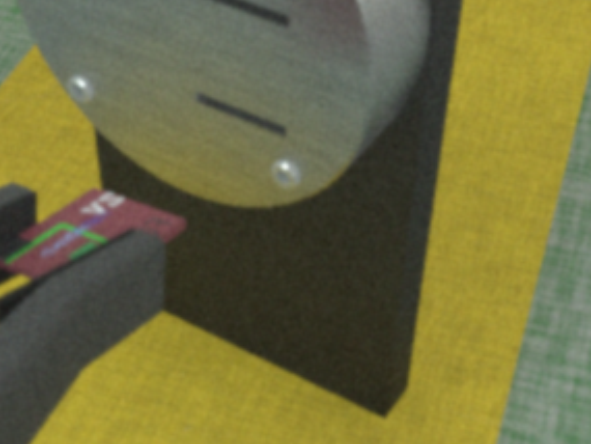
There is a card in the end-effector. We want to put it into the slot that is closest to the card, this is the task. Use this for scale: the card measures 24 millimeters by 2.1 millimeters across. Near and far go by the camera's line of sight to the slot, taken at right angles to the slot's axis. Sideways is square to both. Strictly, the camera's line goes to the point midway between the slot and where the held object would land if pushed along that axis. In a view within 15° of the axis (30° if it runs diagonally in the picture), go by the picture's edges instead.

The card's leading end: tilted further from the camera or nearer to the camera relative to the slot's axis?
Further

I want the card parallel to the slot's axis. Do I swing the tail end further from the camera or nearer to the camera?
Further

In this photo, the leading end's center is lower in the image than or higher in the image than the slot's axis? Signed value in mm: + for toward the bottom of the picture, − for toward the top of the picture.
0.0

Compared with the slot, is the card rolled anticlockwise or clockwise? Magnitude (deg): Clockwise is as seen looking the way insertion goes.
Anticlockwise, 6°

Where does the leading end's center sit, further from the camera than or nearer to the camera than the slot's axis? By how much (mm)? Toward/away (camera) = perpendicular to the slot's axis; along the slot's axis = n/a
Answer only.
0.0 mm
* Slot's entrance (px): (240, 114)
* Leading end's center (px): (139, 206)
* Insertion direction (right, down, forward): [0.54, -0.61, 0.59]
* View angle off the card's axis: 48°
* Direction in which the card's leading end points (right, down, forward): [0.54, -0.49, 0.69]
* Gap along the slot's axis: 38.4 mm
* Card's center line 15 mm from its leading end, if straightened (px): (94, 247)
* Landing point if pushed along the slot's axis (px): (240, 114)
